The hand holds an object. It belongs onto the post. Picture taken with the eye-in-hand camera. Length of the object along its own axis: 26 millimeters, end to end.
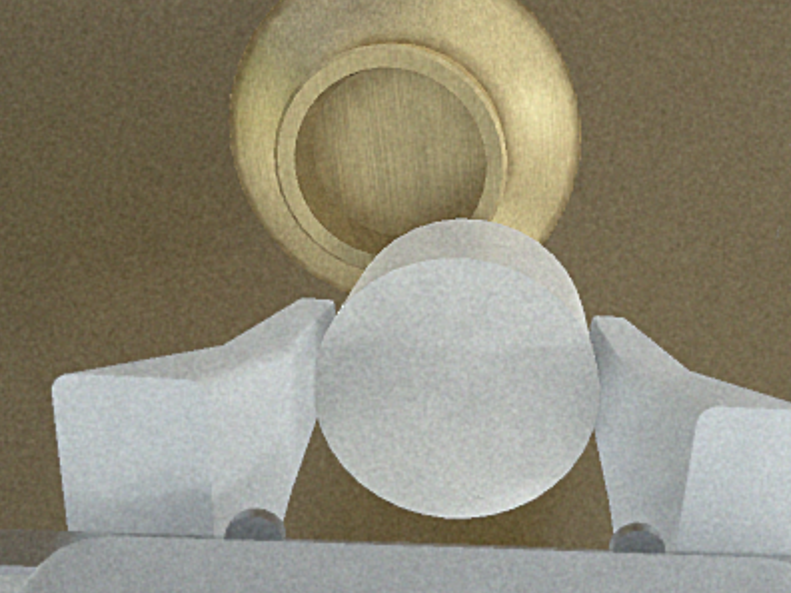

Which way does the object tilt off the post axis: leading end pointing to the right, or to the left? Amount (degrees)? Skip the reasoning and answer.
right, 2.2 degrees
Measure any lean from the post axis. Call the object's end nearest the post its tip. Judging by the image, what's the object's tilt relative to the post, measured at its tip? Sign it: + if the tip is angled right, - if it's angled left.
2.2°
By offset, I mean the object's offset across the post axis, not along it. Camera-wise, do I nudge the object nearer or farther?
nearer
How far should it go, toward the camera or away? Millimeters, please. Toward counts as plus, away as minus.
+27.3 mm
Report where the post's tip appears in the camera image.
x=391, y=165
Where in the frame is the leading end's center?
x=467, y=333
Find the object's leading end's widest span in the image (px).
236 px
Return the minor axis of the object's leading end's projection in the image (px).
218 px
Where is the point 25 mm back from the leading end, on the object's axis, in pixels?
x=457, y=392
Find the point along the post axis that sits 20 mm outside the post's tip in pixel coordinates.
x=376, y=187
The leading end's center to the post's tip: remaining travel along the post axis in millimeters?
Can't tell exactly from nearly end-on: about 0 to 10 mm. A side view would help.
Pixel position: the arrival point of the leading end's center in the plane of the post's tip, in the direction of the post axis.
x=467, y=330
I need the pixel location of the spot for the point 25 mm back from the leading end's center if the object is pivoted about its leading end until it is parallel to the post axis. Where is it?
x=463, y=393
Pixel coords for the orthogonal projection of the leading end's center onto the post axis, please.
x=390, y=167
